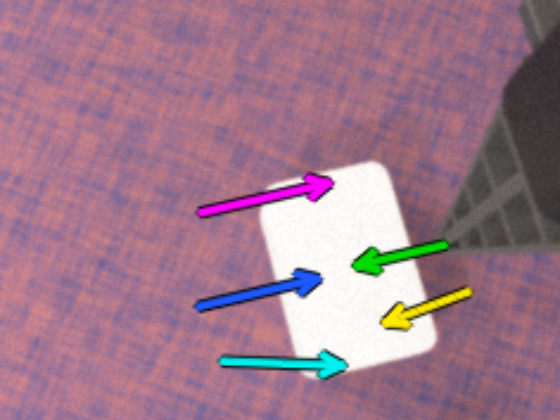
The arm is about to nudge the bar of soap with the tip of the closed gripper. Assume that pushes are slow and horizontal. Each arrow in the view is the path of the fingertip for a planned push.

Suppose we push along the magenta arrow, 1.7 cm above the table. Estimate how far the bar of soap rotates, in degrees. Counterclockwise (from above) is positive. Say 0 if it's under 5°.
-29
